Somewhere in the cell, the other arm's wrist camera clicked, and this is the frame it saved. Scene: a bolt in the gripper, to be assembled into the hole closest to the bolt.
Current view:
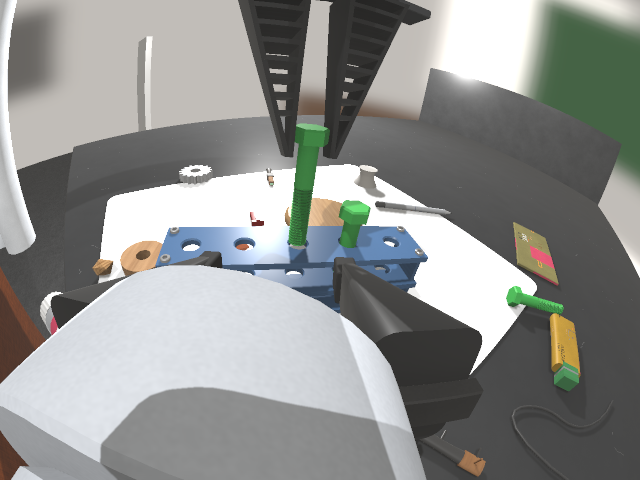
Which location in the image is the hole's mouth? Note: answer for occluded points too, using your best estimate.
(298, 242)
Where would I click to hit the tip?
(297, 241)
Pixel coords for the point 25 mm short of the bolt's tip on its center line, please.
(301, 207)
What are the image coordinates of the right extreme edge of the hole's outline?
(307, 243)
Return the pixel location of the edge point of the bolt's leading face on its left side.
(288, 240)
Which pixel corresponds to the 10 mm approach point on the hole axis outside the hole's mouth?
(299, 230)
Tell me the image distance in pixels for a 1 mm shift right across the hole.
1.5
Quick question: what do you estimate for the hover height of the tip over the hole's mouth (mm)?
2
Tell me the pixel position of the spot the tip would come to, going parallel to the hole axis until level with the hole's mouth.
(296, 244)
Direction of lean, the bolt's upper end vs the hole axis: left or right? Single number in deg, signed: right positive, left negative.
0
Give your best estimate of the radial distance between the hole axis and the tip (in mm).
2
